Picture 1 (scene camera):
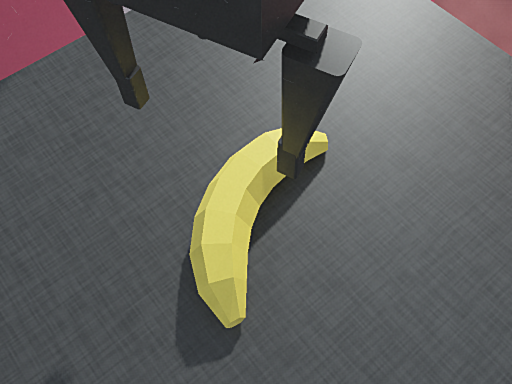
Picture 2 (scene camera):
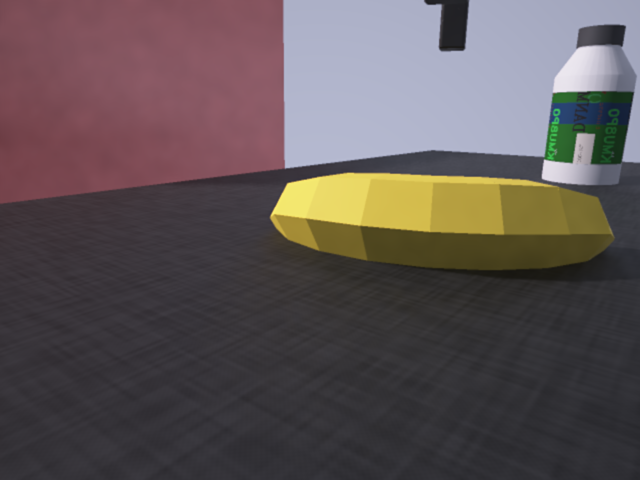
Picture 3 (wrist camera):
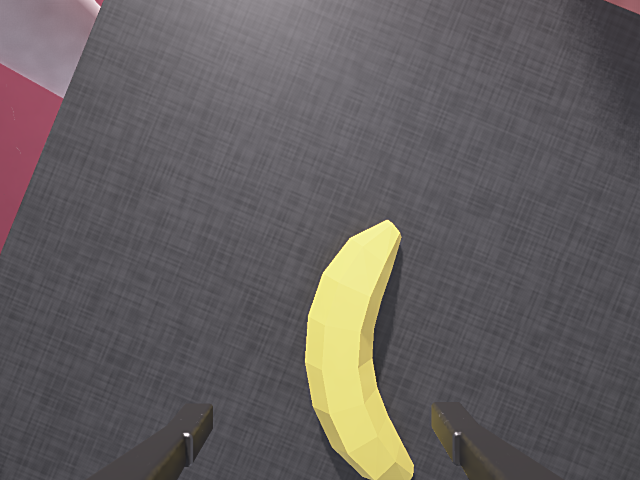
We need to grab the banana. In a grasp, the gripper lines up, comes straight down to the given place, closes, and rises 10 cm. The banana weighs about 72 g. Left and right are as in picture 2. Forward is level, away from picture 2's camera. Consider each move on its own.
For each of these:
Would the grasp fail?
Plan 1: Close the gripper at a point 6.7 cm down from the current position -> No
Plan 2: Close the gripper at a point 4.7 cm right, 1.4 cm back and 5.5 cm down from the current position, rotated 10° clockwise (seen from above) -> Yes
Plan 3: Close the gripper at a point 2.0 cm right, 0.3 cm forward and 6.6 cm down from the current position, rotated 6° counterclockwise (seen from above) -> No
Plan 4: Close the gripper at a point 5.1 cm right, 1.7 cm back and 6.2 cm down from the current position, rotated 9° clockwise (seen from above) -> Yes
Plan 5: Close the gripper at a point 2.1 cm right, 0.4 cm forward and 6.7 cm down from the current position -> No
